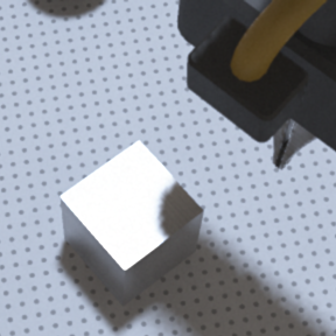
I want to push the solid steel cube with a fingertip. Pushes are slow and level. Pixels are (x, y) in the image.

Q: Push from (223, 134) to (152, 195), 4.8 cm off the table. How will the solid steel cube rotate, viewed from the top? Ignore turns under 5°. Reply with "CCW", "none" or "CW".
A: none
